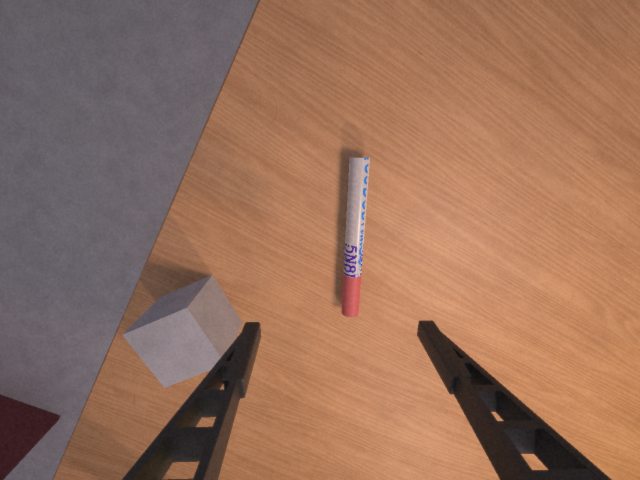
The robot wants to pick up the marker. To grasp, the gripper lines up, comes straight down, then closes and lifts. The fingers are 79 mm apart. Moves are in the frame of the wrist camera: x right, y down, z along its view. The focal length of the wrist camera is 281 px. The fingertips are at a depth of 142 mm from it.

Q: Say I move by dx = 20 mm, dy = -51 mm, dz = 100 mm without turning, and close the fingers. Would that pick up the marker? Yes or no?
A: Yes

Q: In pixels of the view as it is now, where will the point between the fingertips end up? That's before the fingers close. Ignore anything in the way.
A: [354, 232]

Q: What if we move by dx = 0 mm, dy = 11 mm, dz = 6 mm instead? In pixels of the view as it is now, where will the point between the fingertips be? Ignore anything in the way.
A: [338, 346]

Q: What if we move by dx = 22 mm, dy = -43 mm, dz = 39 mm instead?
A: [369, 242]
